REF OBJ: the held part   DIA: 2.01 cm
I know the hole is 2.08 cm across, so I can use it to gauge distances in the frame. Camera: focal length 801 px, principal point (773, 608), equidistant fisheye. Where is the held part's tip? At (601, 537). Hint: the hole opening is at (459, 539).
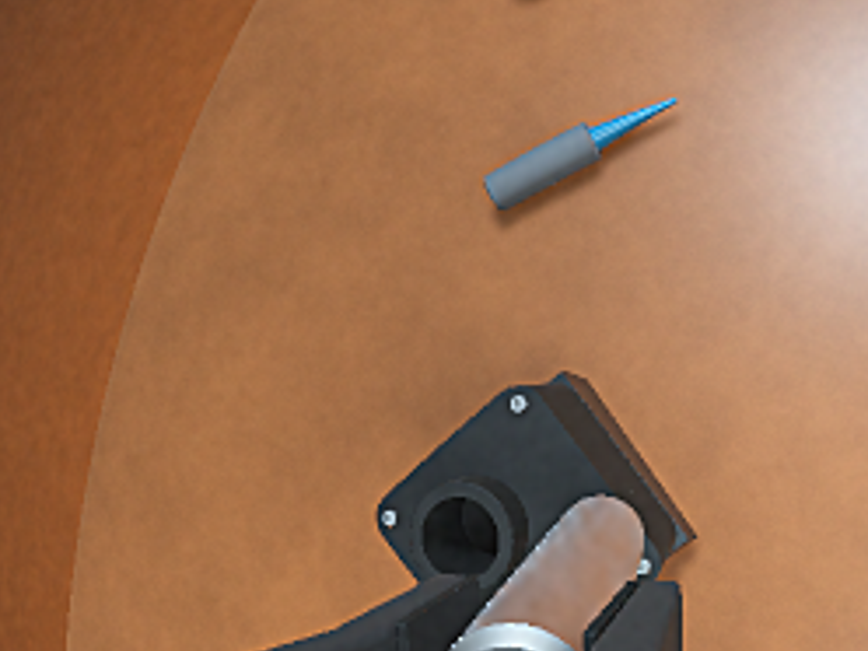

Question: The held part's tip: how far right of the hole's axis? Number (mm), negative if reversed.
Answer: 36.5

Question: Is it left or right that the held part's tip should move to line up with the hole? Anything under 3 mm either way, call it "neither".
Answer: Left

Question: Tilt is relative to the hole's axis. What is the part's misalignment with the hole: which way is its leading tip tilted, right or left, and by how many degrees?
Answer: Left, 5 degrees

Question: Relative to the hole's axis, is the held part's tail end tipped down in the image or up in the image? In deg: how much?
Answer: 0 degrees

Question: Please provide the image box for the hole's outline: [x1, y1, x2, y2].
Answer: [421, 496, 499, 580]

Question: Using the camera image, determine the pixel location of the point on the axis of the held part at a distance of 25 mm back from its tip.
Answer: (588, 562)

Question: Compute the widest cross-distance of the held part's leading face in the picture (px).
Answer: 69

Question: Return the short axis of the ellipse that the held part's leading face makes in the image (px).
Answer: 67

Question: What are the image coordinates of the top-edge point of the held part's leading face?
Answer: (600, 503)

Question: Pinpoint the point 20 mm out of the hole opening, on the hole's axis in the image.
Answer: (427, 557)

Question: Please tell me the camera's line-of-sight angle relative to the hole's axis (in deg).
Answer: 24

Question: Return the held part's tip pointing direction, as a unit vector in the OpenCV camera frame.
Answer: [-0.10, -0.28, 0.95]

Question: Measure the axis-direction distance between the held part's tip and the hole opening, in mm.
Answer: 3.0

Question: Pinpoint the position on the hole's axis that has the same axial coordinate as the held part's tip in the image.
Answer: (455, 541)

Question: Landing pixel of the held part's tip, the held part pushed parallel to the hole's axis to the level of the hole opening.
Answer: (604, 535)
